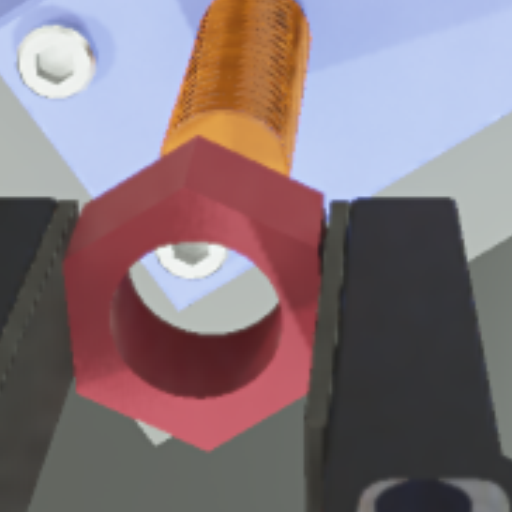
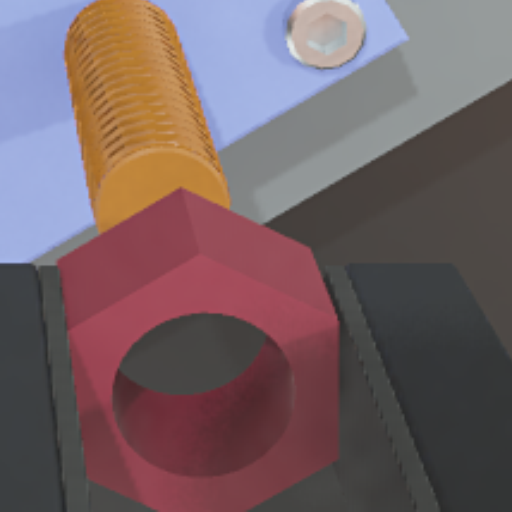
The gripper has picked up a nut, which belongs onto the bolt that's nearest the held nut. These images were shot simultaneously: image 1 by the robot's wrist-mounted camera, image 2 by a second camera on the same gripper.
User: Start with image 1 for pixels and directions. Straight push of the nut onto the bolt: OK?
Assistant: Yes. It's lined up and straight, so slide it straight on.
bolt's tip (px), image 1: [223, 171]
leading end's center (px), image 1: [209, 260]
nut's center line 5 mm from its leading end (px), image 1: [202, 295]
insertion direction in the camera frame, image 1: [0.00, -0.27, 0.96]
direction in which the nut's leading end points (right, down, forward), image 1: [0.00, -0.27, 0.96]
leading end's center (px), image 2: [183, 318]
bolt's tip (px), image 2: [162, 210]
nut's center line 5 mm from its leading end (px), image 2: [195, 362]
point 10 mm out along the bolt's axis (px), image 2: [181, 285]
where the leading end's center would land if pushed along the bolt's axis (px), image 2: [156, 209]
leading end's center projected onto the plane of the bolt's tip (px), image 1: [229, 172]
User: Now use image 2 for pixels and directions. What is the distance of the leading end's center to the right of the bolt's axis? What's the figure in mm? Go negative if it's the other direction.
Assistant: -0.4
